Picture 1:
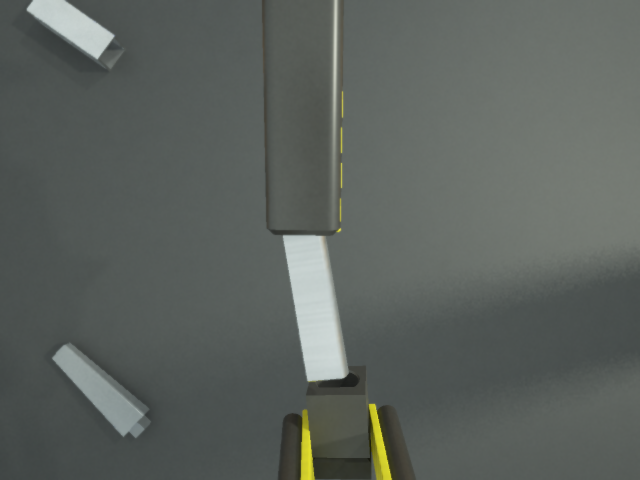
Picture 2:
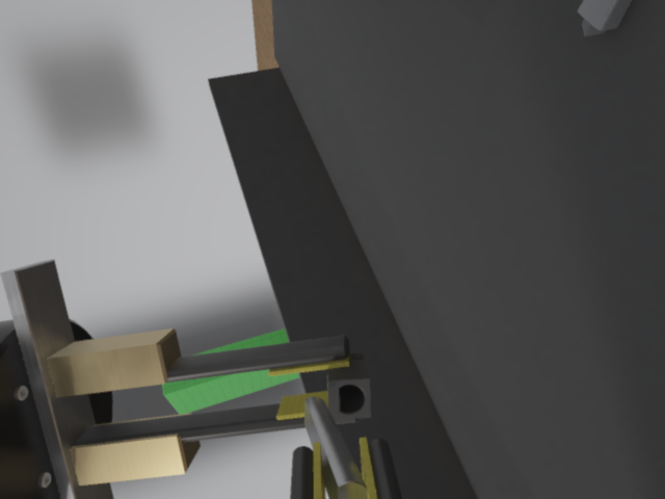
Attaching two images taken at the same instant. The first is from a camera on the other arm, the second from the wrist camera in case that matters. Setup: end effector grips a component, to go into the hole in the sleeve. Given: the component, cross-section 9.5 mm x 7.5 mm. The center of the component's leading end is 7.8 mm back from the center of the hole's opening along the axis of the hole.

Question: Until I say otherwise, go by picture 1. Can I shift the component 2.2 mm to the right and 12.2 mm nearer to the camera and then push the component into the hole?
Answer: No. That move goes the wrong way. Tilt the component's tail end 5° to the right and 10° nearer to the camera, pivoting on its tip. Roll it 5° anticlockwise, as seen from its tail end. Move the component 2.2 mm to the right and 12.2 mm further from the camera. Then guide it straight in.
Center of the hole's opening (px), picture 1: (337, 379)
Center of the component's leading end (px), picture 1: (327, 376)
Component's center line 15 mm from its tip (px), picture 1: (316, 309)
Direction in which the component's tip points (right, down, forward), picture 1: [0.17, 0.99, 0.02]
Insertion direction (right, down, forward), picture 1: [0.09, 0.98, 0.19]
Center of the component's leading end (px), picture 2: (313, 410)
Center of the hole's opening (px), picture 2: (349, 399)
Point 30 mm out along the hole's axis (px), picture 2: (358, 451)
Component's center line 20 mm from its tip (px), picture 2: (324, 438)
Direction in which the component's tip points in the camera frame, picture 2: [-0.18, -0.04, 0.98]
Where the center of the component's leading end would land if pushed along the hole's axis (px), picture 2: (313, 399)
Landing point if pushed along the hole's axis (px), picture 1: (330, 408)
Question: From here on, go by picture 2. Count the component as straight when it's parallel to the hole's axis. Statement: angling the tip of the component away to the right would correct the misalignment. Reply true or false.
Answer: true
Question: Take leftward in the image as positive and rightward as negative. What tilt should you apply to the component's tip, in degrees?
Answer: -9°
